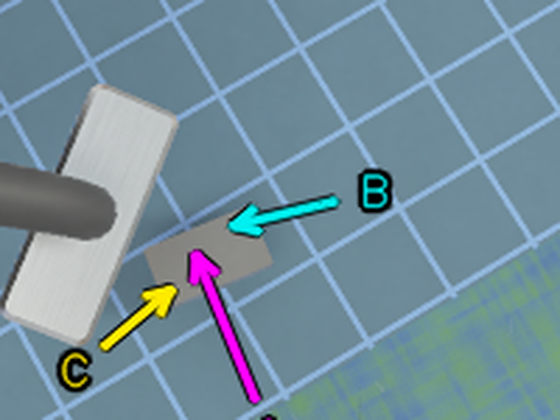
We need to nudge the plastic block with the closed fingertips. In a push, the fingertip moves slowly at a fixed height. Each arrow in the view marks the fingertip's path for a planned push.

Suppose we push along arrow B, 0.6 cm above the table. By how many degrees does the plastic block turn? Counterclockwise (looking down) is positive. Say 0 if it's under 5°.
15
